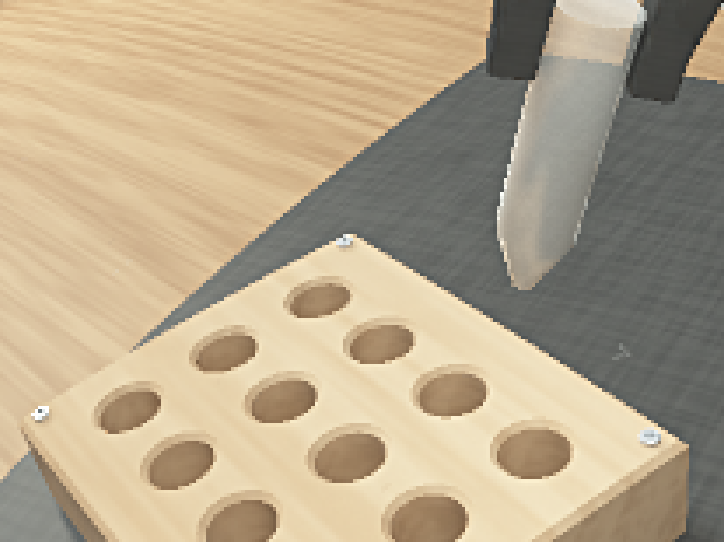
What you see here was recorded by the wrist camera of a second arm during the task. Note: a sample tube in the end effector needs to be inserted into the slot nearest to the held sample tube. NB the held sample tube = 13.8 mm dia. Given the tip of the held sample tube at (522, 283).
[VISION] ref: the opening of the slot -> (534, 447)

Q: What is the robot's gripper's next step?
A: Tilt the sample tube's rear end 14 degrees to the left and 8 degrees further from the camera, pivoting on its tip. Move the sample tube 1.0 mm nearer to the camera. Then push it straight in.
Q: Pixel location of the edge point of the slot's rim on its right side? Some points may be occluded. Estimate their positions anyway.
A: (572, 444)
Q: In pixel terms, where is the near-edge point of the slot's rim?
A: (536, 473)
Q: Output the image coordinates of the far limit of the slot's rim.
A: (531, 423)
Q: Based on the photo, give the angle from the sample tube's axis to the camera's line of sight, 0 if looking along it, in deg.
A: 50 degrees
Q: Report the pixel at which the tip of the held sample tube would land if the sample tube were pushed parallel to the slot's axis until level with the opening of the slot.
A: (536, 444)
